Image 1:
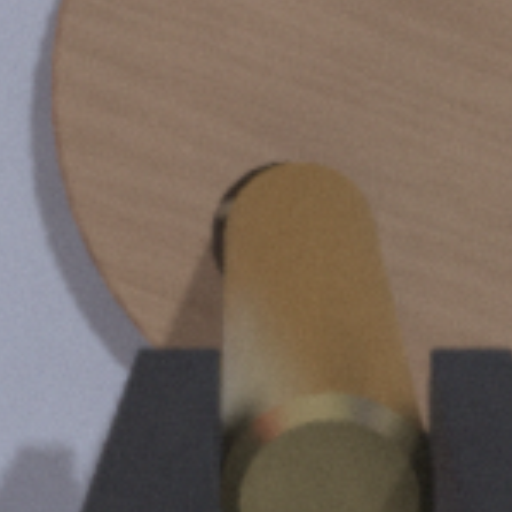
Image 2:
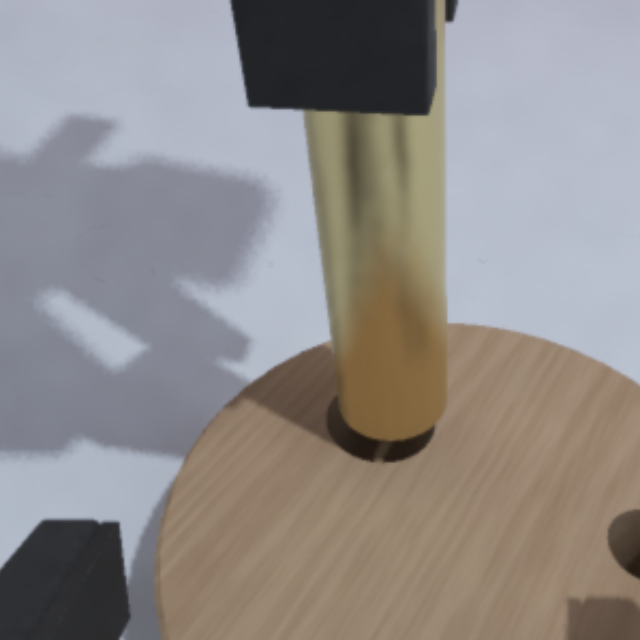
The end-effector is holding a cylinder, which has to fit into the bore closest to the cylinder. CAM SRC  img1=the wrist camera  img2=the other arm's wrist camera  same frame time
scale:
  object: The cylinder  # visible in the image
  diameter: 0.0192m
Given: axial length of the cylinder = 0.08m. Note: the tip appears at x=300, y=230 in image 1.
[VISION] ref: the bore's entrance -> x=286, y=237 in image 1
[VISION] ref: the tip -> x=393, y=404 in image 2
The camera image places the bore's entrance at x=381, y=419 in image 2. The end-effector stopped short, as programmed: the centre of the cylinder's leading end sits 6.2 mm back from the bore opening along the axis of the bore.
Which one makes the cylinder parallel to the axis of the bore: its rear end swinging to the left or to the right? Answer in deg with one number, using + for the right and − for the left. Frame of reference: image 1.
-1.6
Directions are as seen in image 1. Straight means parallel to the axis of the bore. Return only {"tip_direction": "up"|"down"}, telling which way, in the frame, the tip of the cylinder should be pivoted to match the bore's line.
{"tip_direction": "down"}
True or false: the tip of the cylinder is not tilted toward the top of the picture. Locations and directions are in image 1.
False
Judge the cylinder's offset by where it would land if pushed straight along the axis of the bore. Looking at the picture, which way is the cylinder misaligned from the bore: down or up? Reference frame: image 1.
Up
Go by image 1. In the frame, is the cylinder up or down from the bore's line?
It's up from the line in the frame.
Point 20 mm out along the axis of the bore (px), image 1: x=286, y=269
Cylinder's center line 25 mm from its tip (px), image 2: x=386, y=298
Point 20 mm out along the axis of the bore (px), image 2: x=388, y=339
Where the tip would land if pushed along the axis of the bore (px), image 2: x=390, y=427
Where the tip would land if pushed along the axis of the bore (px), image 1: x=299, y=221
